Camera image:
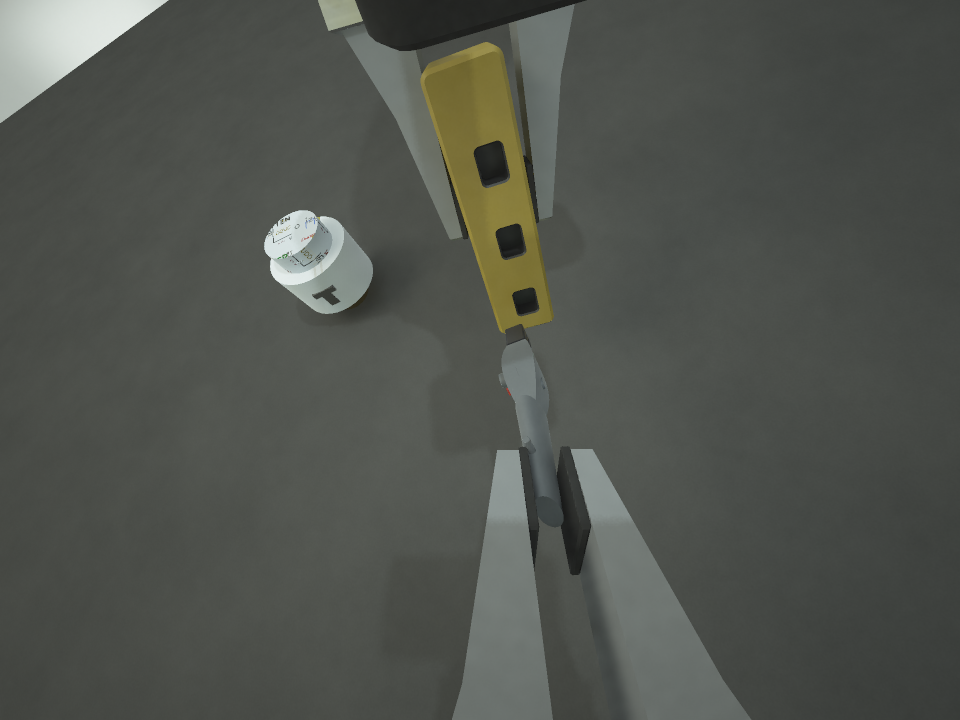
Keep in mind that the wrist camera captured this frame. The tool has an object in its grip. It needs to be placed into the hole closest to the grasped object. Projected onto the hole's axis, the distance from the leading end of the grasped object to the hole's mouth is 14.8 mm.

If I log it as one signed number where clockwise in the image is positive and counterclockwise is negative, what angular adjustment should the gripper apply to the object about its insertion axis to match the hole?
7.8°

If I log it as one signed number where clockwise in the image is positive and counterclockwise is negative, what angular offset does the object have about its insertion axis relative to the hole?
-7.8°

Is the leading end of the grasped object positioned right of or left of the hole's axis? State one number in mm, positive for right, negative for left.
-6

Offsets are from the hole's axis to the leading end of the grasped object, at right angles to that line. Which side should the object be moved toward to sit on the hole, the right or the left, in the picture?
right

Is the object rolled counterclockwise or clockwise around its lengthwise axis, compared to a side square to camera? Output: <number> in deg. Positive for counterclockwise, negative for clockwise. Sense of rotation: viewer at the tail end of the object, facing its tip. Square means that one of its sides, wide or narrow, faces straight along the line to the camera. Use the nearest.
+12.3

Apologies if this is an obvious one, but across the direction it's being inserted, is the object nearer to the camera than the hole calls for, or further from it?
further

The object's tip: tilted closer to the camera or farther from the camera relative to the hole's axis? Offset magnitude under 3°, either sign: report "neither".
Farther

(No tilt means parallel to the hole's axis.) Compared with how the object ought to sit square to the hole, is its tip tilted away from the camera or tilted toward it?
Away from the camera

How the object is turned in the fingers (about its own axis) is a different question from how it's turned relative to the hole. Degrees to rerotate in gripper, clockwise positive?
+23.2°

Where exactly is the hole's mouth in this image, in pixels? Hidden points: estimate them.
(525, 302)

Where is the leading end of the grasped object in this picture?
(517, 336)

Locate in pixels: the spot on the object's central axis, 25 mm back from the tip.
(525, 379)

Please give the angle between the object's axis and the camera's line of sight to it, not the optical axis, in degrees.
30.4

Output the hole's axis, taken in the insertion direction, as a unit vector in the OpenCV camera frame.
[-0.06, -0.66, 0.75]

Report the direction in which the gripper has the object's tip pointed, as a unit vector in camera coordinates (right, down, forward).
[-0.01, -0.54, 0.84]

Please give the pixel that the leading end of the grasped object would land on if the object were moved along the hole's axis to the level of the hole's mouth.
(512, 312)
